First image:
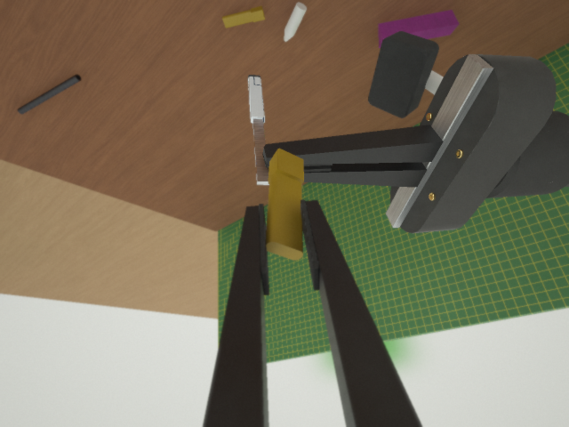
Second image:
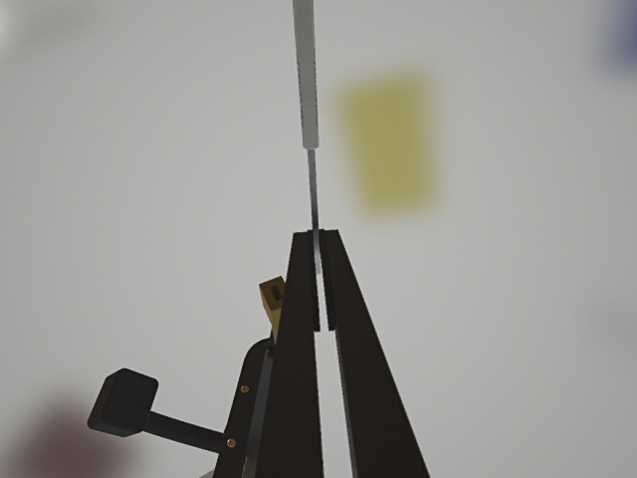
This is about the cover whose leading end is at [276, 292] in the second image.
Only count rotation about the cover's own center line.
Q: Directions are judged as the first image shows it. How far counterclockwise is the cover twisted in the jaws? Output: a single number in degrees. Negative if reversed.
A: -32
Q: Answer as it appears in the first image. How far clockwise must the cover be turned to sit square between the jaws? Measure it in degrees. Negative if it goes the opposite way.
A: -32
